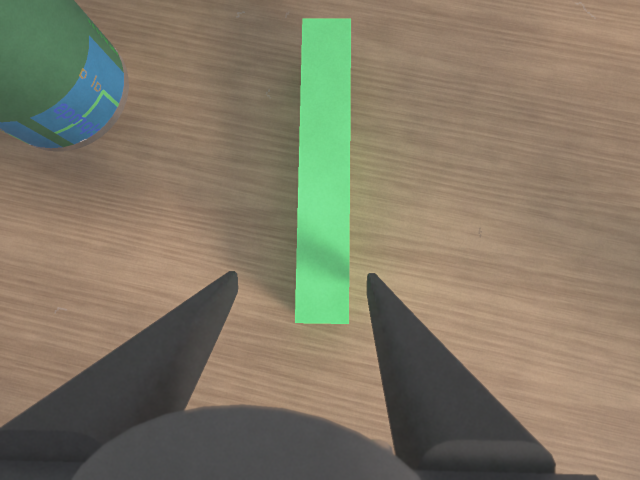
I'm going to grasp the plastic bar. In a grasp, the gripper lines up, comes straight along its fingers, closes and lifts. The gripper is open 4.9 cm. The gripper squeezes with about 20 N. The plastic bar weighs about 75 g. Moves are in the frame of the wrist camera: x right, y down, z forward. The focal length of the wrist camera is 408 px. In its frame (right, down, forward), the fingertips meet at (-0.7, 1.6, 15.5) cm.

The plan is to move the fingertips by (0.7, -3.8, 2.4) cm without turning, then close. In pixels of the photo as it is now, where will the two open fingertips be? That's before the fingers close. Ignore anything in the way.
(265, 190) and (377, 191)

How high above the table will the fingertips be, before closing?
1.8 cm

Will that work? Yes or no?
Yes
